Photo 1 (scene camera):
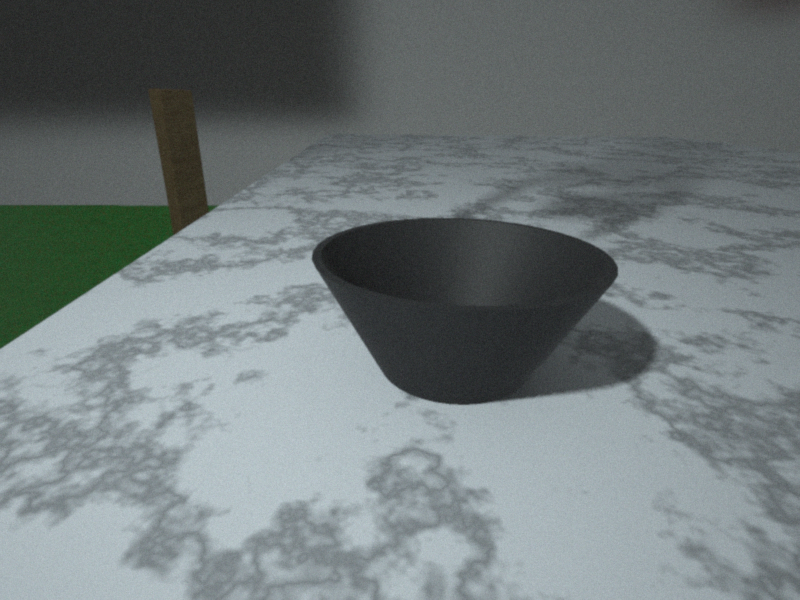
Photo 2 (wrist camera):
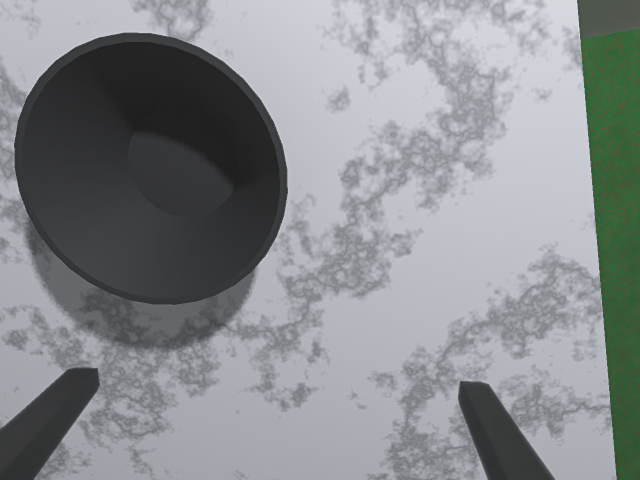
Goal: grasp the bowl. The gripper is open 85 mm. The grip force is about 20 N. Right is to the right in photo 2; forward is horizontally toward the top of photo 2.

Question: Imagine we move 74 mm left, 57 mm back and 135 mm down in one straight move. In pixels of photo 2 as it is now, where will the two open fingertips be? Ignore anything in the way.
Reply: (91, 322) and (248, 327)

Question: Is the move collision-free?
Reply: Yes
